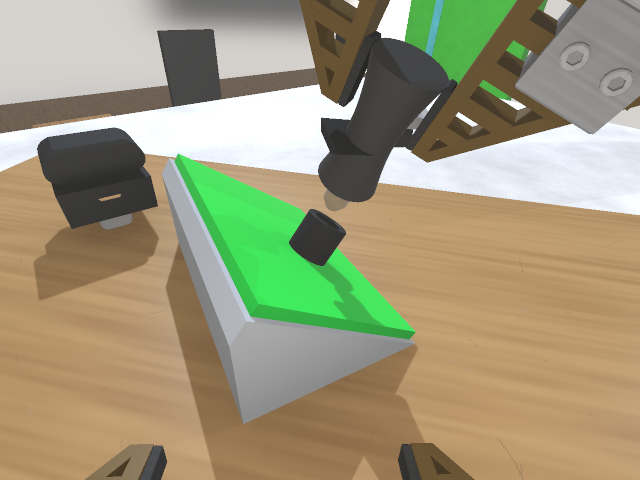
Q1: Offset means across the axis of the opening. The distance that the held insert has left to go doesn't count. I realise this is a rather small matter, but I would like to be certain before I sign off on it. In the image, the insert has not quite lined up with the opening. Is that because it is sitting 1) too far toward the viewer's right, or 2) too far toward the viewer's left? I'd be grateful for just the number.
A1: 2
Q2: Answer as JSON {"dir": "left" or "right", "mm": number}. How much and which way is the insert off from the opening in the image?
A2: {"dir": "left", "mm": 2}
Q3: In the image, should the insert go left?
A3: No
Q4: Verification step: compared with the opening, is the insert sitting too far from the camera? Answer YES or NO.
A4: NO
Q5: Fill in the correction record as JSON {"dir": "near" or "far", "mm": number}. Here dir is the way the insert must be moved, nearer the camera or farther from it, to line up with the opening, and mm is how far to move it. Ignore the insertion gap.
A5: {"dir": "far", "mm": 3}
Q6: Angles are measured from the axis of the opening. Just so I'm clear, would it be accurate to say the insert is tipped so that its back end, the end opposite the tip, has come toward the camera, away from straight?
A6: Yes
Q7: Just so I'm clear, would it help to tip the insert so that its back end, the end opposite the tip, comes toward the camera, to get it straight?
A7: No
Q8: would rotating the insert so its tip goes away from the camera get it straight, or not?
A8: no
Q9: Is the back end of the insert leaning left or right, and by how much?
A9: Left, 3.1°
